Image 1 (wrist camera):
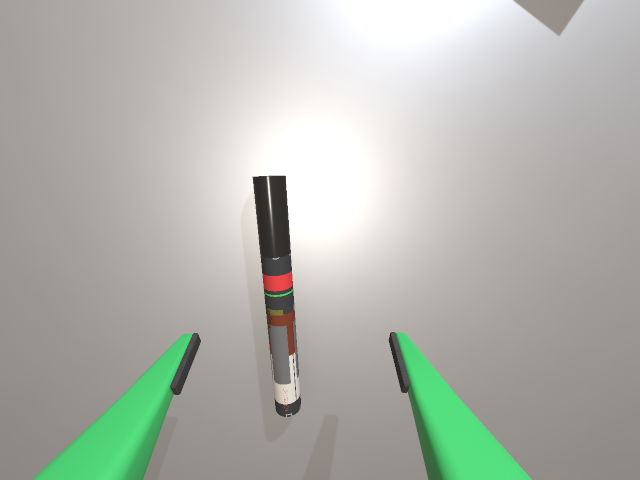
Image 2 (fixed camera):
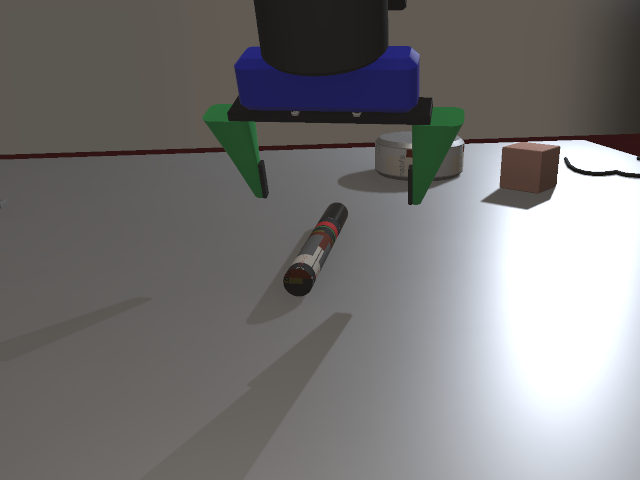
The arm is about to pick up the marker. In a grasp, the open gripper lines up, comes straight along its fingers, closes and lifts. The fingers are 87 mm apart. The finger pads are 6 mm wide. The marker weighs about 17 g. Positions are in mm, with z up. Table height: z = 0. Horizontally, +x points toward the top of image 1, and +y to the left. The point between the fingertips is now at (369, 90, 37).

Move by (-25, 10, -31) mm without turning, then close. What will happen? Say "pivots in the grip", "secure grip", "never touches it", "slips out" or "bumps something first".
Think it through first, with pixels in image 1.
Open fingertips: (209, 343) and (356, 342)
Their height above the table: 6 mm
Way in: clear.
The fingers overlap it by 12 mm from their tips.
Width at the pads: 15 mm
Once gripped, the pads press on it head-on.
Weight: about 17 g
Center of mass: (279, 303)
The pads can hold that.
Answer: secure grip

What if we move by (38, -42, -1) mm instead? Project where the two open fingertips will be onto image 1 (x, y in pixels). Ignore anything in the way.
(289, 257) and (490, 256)

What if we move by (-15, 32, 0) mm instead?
(134, 364) and (319, 363)
